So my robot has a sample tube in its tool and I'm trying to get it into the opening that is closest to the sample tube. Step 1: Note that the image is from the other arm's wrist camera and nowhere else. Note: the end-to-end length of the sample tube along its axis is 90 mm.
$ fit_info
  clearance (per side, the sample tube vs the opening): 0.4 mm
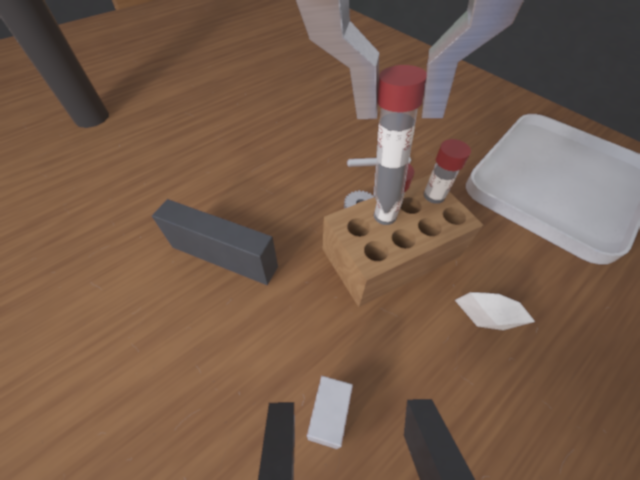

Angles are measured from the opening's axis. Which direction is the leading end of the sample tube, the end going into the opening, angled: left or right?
right
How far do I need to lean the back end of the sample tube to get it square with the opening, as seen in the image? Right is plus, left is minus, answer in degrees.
7°
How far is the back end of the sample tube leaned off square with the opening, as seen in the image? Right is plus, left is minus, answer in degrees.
-7°
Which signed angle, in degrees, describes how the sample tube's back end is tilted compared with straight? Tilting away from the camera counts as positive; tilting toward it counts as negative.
+3°
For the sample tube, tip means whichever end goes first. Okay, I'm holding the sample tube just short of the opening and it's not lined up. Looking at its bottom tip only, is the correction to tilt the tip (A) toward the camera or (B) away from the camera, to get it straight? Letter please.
B
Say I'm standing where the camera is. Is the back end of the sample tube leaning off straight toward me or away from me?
Away
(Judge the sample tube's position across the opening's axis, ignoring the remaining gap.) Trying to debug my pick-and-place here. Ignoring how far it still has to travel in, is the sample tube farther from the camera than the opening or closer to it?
Farther
